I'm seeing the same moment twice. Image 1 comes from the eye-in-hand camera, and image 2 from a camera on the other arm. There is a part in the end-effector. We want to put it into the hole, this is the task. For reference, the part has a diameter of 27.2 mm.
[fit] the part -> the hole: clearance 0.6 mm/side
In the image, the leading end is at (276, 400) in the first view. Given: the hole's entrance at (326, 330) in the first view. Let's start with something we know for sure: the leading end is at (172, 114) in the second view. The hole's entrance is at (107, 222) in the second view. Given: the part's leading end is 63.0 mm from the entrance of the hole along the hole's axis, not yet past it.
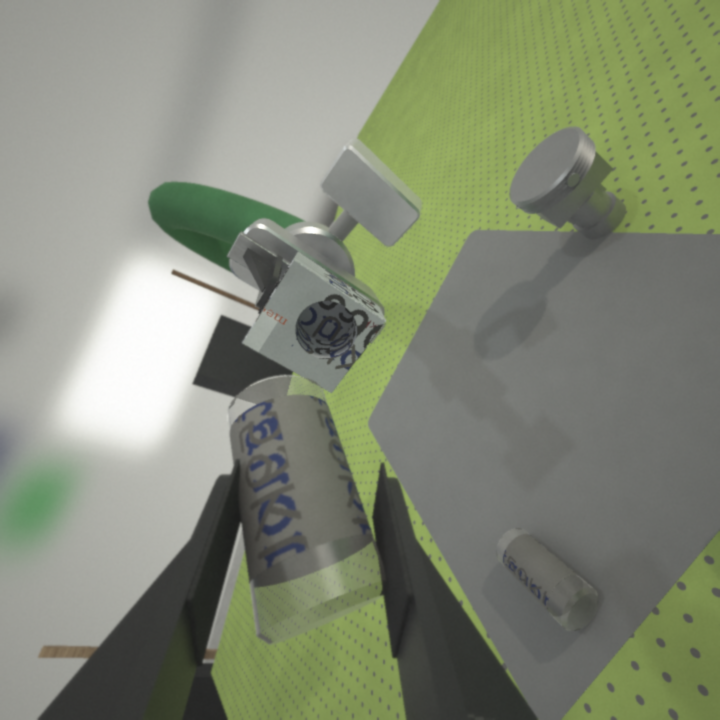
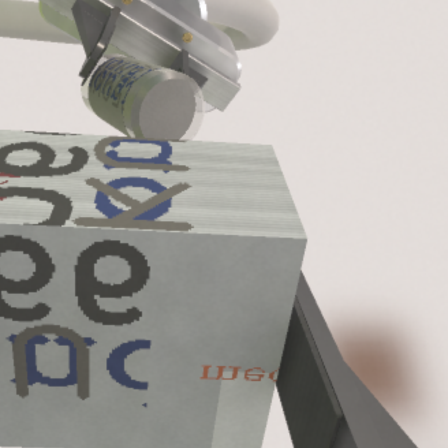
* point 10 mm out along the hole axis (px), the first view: (326, 338)
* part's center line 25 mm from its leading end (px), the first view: (296, 483)
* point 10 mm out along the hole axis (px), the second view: (113, 191)
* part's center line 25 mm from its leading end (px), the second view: (139, 99)
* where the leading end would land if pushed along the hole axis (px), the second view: (170, 254)
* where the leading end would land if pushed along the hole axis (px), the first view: (294, 328)
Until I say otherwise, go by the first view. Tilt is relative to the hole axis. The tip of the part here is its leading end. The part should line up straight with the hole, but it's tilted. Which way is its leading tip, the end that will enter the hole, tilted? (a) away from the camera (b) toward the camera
b
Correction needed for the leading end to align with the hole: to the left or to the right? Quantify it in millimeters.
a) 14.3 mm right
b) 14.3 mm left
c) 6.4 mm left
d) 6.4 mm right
a
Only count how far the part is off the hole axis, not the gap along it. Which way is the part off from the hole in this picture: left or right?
left
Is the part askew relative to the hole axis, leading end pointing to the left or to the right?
left
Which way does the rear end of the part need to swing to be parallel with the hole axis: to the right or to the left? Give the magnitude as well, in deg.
20 degrees left
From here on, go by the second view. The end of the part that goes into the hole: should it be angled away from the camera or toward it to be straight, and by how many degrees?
Away from the camera, 15°
